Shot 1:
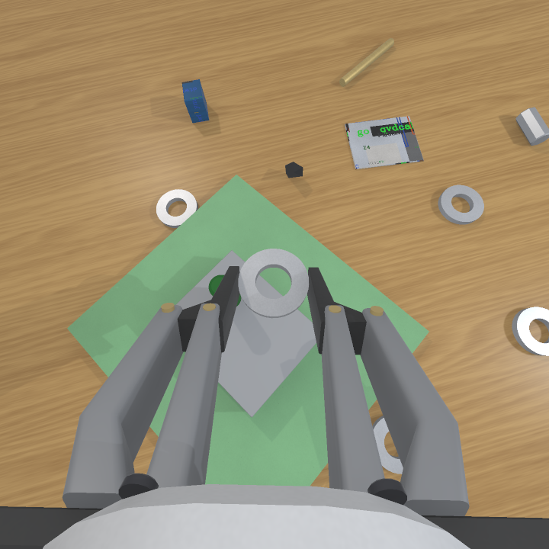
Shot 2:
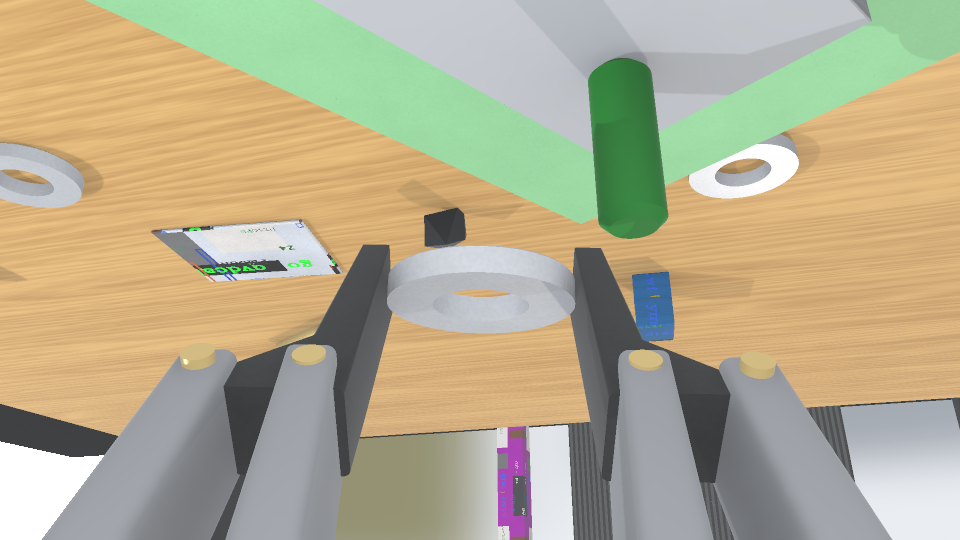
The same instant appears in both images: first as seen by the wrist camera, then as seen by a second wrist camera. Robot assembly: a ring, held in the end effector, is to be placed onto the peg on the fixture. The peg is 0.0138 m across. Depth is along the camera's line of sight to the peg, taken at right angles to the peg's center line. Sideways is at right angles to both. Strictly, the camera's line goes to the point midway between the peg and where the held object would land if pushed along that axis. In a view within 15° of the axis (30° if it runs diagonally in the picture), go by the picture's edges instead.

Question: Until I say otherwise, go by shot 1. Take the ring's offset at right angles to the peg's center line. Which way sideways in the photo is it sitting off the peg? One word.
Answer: right
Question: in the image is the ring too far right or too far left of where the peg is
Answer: too far right
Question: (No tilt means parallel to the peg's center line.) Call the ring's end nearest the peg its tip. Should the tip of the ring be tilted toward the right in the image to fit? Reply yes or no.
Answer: yes
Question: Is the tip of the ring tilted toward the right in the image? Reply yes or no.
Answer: no
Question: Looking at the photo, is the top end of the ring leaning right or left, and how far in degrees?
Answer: Right, 2°
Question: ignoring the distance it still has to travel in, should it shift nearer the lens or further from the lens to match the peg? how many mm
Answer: further from the lens, 16.1 mm
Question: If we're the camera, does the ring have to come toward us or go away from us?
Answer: away from us
